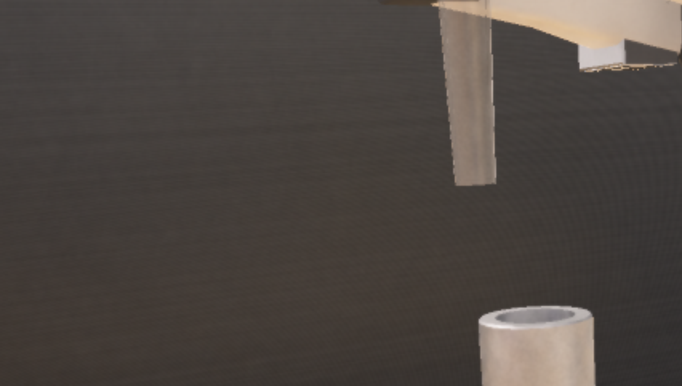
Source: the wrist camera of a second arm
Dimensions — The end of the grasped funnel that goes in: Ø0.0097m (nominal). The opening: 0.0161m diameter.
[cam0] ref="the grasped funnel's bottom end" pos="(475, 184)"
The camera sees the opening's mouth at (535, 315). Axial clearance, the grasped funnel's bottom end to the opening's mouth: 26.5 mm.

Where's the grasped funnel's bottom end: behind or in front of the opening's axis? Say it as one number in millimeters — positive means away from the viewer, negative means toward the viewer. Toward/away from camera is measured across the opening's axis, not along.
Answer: -2.4
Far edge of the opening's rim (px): (533, 309)
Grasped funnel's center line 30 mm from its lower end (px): (465, 18)
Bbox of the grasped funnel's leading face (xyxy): [455, 182, 495, 185]
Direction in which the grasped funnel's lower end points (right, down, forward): [0.06, 0.97, 0.24]
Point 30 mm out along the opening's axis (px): (527, 162)
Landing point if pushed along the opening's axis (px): (484, 320)
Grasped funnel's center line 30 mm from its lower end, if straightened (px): (465, 18)
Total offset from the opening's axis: 10.5 mm
